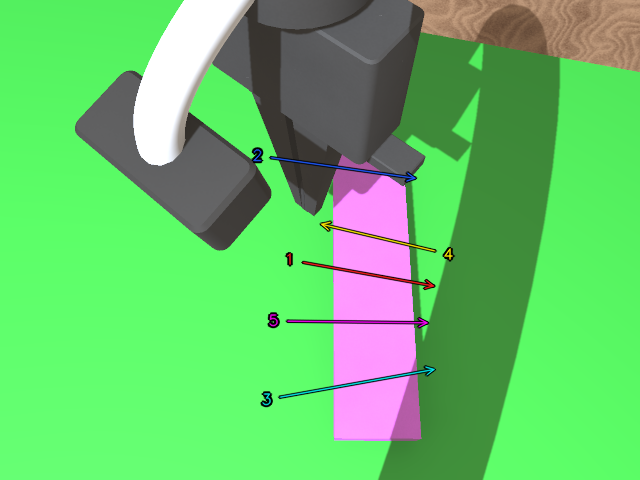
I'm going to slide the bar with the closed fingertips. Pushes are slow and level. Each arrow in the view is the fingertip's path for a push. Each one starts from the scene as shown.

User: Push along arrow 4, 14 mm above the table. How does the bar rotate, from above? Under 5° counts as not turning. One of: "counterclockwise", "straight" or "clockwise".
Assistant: counterclockwise

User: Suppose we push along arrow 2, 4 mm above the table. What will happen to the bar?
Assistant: It slides, and turns clockwise by about 30° (seen from above).

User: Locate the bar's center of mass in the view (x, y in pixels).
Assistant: (371, 280)

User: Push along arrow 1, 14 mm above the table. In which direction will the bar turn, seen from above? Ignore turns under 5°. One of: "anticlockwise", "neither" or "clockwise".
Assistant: clockwise
